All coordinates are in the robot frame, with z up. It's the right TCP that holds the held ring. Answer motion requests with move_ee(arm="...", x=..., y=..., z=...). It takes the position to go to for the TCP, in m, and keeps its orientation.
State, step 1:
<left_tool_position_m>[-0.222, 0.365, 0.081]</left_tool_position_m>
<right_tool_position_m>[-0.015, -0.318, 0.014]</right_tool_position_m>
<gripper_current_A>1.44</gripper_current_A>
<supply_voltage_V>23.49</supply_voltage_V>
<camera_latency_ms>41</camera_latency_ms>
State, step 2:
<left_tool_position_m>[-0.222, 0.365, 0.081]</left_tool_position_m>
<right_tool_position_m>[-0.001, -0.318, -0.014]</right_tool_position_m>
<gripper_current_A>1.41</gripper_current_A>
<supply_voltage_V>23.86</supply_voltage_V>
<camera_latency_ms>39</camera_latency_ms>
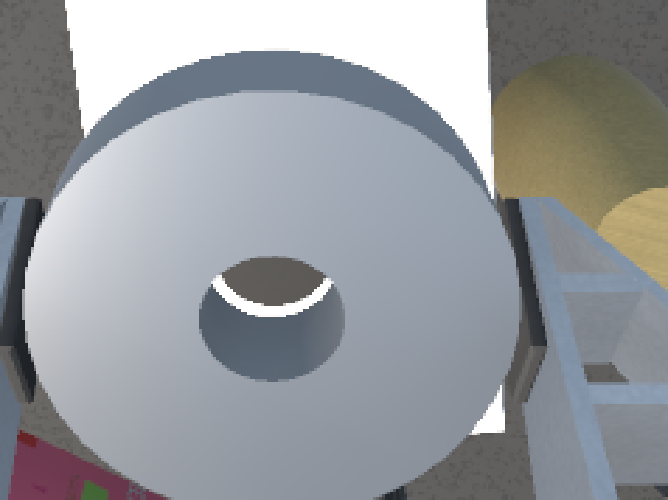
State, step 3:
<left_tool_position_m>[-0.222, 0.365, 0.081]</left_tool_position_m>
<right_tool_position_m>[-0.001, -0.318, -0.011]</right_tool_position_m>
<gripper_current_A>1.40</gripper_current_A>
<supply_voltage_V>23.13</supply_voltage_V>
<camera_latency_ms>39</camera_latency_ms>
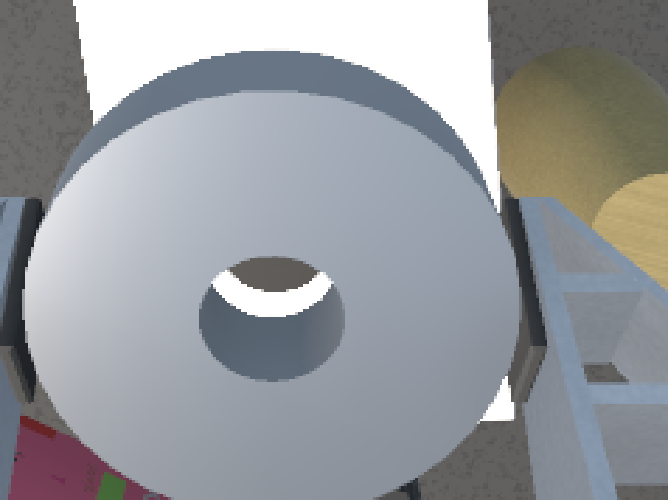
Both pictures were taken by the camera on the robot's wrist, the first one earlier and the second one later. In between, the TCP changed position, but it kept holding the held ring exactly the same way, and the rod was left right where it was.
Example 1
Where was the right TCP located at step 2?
[-0.001, -0.318, -0.014]
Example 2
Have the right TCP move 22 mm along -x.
move_ee(arm="right", x=-0.023, y=-0.318, z=-0.011)
